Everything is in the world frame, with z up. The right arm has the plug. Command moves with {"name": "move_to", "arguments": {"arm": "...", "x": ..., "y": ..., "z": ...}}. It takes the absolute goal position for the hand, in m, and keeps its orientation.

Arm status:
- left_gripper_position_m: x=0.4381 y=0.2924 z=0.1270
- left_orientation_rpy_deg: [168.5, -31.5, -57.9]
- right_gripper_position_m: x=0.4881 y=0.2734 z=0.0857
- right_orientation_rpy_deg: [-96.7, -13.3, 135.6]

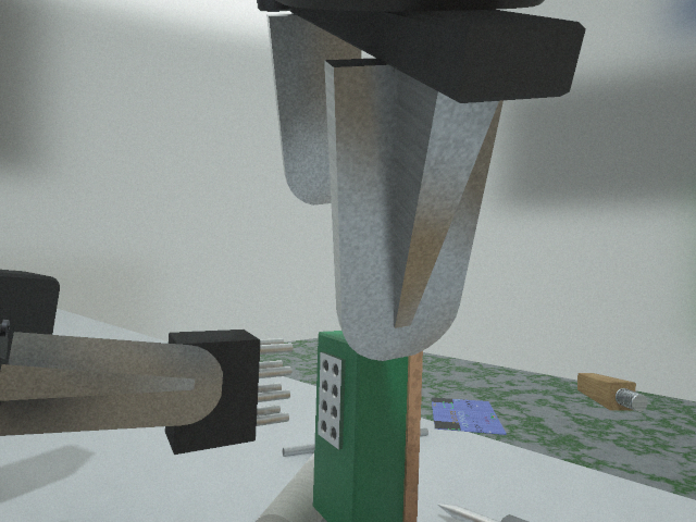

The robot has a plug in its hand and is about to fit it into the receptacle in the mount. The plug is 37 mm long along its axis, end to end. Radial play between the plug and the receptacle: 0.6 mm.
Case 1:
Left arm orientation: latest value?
[168.5, -31.5, -57.9]
